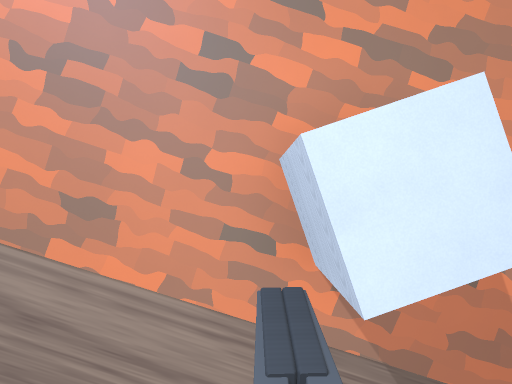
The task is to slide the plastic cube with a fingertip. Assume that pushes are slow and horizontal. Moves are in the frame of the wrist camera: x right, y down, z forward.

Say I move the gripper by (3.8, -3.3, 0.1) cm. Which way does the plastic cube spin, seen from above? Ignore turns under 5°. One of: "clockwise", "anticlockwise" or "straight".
straight

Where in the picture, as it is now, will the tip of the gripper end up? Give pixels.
(390, 213)

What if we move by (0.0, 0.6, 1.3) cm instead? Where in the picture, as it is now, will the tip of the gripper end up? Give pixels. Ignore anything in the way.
(277, 308)

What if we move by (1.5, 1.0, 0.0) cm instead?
(325, 337)

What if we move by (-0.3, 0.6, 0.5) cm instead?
(270, 317)

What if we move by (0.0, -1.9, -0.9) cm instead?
(283, 259)

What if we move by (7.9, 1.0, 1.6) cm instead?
(471, 315)

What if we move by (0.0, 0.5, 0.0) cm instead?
(279, 324)
